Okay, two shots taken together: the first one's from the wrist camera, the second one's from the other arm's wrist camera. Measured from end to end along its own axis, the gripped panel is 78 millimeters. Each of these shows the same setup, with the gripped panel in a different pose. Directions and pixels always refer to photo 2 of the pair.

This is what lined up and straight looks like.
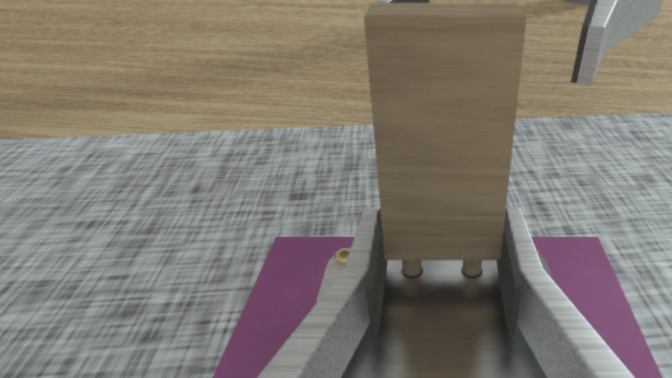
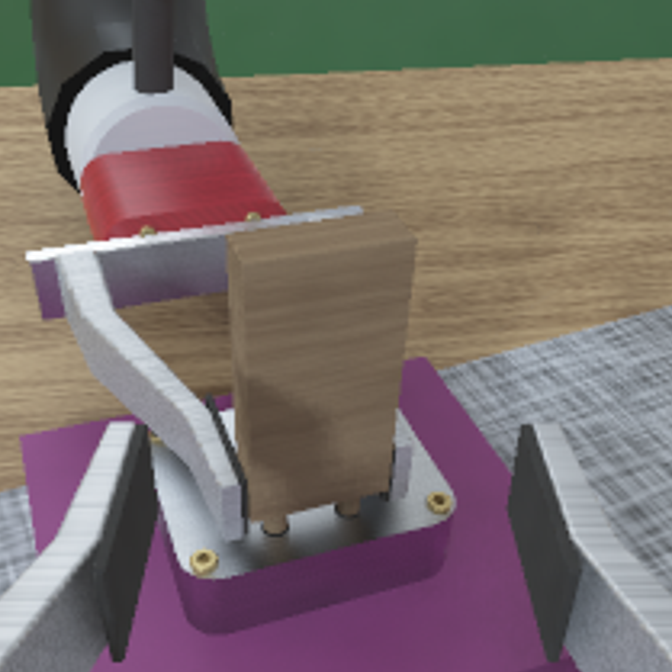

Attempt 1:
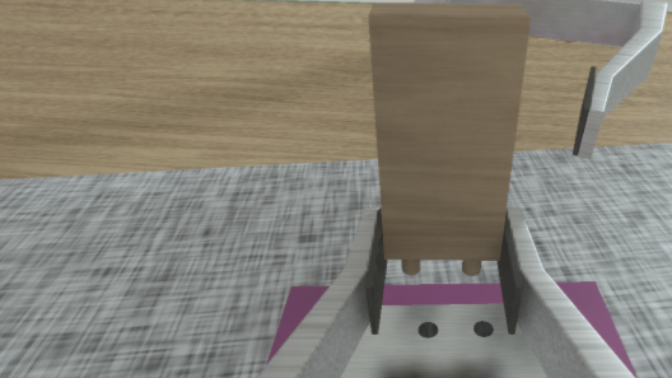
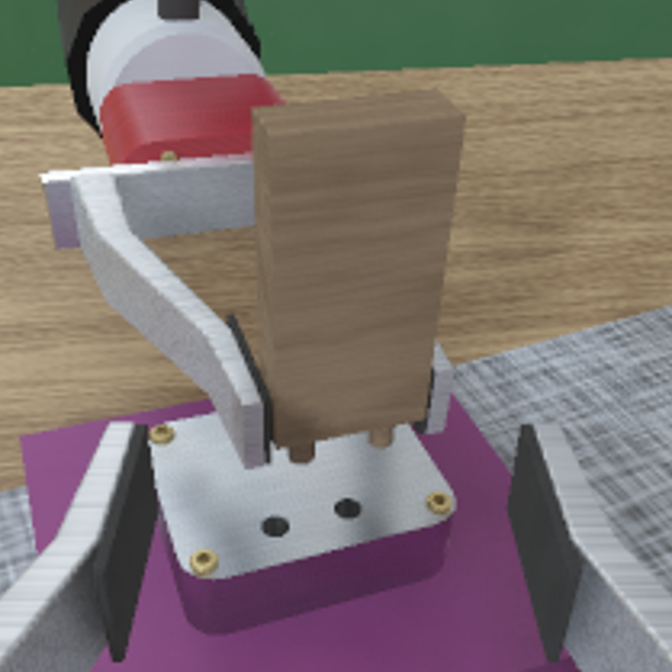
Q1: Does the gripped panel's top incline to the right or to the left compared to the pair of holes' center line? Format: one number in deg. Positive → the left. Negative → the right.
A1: 0

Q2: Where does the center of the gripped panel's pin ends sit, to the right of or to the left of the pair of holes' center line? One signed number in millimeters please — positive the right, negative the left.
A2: 6.1

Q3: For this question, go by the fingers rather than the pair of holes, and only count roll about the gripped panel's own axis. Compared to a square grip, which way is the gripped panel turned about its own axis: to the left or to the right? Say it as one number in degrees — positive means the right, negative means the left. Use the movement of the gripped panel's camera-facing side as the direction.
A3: 0

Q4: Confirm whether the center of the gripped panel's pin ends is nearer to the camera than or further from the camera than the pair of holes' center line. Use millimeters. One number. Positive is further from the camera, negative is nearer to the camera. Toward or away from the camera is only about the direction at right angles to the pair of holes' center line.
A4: -1.1

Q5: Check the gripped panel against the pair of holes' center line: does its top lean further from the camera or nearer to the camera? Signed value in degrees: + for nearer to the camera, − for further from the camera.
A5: 0

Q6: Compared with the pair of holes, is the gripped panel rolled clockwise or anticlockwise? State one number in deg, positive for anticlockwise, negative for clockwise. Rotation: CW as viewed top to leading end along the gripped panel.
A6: -2
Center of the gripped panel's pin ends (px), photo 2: (341, 449)
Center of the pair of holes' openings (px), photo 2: (312, 517)
